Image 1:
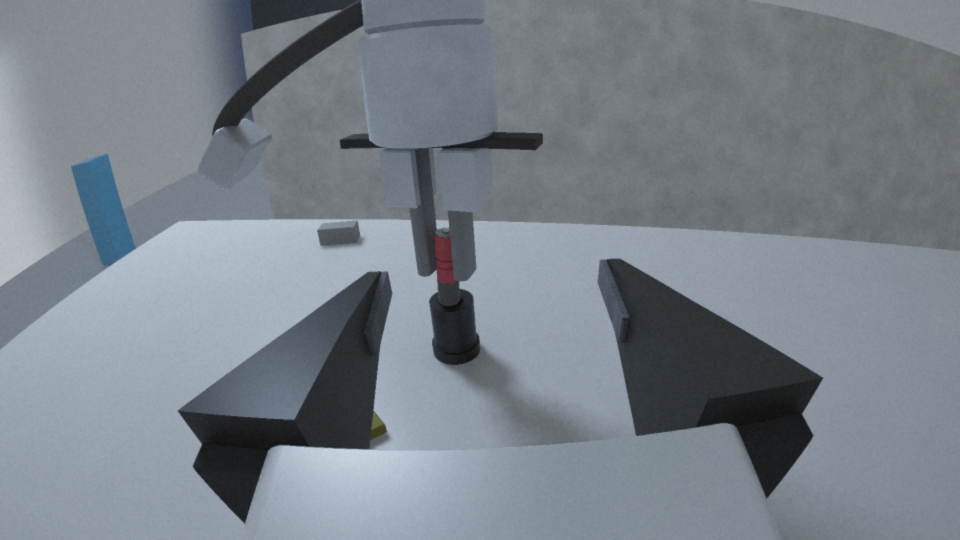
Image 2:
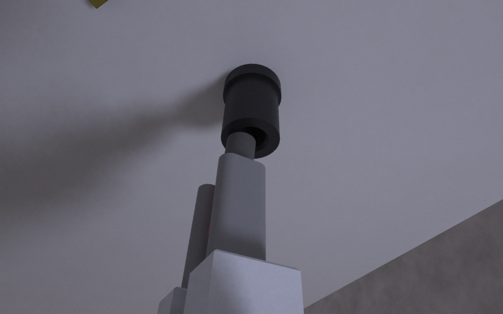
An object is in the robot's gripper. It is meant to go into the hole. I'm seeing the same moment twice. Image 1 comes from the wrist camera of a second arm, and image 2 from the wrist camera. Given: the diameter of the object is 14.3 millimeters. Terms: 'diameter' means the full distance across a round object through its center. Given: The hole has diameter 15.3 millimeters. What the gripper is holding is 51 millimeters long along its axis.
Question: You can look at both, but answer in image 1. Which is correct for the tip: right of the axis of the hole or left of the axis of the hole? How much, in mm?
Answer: Left, 1.4 mm
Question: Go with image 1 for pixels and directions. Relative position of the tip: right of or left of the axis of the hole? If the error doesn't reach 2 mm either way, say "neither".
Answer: neither
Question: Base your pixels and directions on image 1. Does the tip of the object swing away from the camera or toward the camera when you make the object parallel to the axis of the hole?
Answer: Toward
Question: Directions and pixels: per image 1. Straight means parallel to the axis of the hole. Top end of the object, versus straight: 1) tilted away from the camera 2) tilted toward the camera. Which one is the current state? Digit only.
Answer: 2
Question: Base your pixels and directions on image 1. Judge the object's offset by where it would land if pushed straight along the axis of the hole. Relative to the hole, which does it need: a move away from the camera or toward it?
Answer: away
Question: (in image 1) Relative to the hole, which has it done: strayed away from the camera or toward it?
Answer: toward
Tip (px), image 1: (449, 299)
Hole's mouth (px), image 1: (451, 299)
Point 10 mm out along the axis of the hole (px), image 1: (449, 286)
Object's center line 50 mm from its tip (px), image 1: (446, 232)
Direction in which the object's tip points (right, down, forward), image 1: [0.00, 0.85, 0.53]
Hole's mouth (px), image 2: (250, 139)
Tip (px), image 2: (241, 141)
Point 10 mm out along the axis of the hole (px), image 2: (249, 154)
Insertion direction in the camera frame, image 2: [0.03, -0.75, 0.66]
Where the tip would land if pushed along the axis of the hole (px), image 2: (241, 137)
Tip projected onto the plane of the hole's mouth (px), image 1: (449, 303)
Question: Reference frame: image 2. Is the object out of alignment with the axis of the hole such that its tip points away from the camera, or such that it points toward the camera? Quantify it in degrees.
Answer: Toward, 3°
